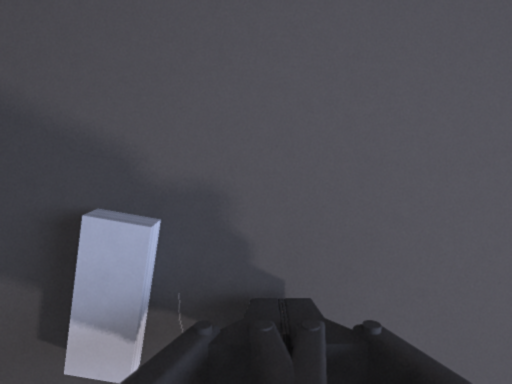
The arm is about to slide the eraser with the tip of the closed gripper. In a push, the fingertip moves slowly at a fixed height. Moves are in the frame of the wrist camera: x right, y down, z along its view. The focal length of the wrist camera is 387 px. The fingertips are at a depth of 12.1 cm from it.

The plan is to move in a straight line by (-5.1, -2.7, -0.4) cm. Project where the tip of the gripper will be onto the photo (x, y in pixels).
(112, 239)

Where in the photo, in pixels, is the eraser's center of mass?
(113, 295)

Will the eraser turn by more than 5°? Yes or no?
Yes

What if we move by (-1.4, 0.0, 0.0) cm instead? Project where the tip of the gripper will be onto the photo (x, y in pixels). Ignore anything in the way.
(236, 325)
